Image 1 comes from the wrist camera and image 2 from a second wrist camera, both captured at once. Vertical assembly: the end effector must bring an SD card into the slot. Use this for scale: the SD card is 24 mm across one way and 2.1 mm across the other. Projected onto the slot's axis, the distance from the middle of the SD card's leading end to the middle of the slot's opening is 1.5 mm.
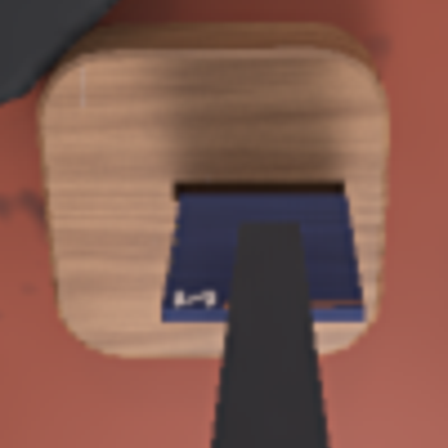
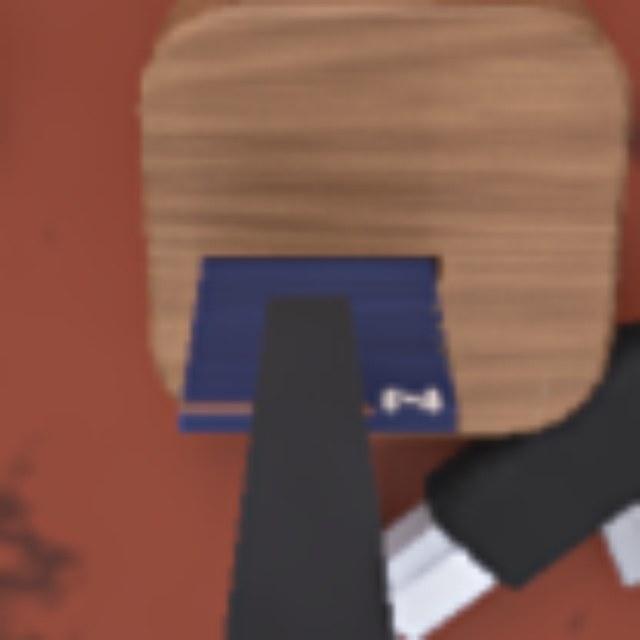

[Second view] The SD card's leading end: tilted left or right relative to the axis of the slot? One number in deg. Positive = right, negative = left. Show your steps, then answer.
Leading end at (316, 268)
10 mm back along its center line: (317, 310)
If it were straight, that would be at (316, 311)
The difference has a component of 1.2 px right
At about 10.16 px/mm, that's 1.2 / 10.16 = 0.1 mm
Its back end leans asin(0.1 / 10) = 1° that way, so its leading end points left
Final answer: -1

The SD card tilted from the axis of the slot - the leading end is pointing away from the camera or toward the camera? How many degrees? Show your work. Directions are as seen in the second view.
If it were straight, the SD card would be seen about 25° from end-on
It's seen about 25° from end-on
Its back end leans 25 - 25 = 0°
Final answer: 0°
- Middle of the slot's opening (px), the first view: (258, 191)
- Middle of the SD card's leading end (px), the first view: (263, 201)
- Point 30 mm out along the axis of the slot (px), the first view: (259, 292)
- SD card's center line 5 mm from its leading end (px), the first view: (263, 216)
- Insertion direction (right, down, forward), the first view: [-0.01, -0.43, 0.90]
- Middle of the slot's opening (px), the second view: (323, 270)
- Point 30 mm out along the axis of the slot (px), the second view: (322, 414)
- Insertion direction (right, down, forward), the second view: [0.01, -0.45, 0.90]
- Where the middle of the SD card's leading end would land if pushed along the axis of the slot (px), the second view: (316, 262)
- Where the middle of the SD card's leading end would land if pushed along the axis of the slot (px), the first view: (263, 197)
